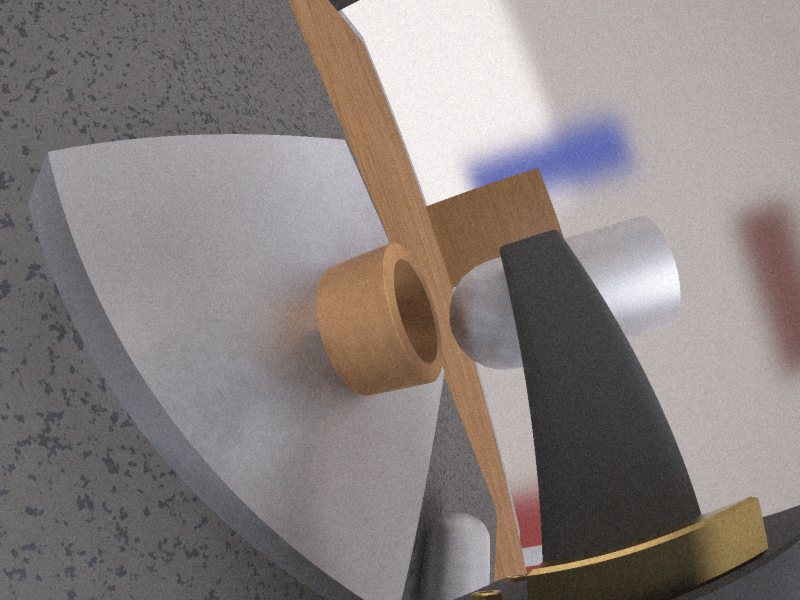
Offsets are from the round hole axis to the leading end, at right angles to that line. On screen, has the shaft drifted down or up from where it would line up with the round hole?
Down
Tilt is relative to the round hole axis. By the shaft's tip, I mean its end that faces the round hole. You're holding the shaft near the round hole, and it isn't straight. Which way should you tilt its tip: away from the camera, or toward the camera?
toward
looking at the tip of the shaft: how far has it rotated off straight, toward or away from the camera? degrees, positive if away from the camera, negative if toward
+2°
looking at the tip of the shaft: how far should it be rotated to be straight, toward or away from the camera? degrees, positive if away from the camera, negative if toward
-2°
